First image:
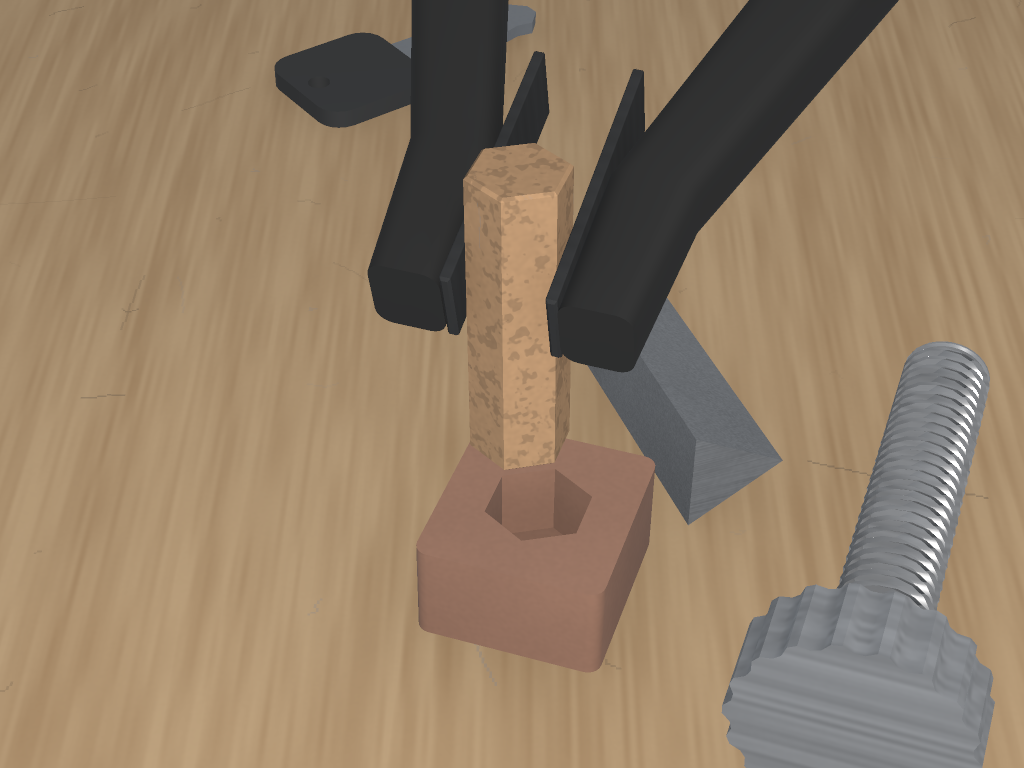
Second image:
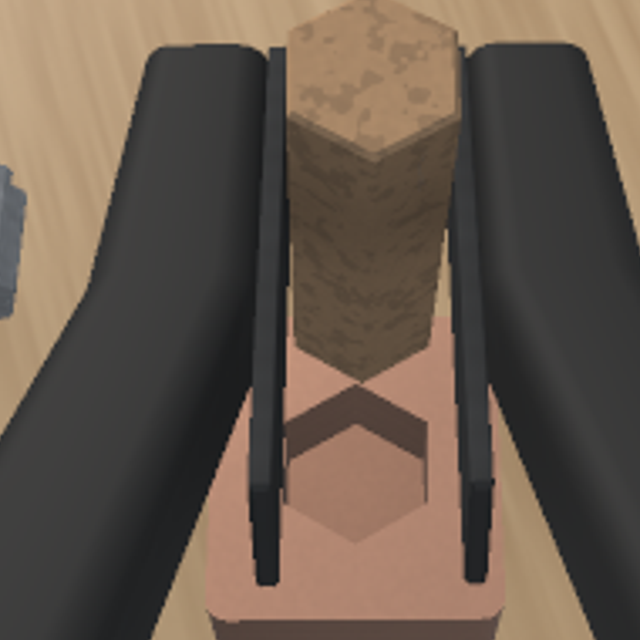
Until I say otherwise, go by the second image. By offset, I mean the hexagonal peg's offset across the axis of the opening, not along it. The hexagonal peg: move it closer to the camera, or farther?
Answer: Closer

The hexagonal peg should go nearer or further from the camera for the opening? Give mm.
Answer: Nearer, 7 mm.
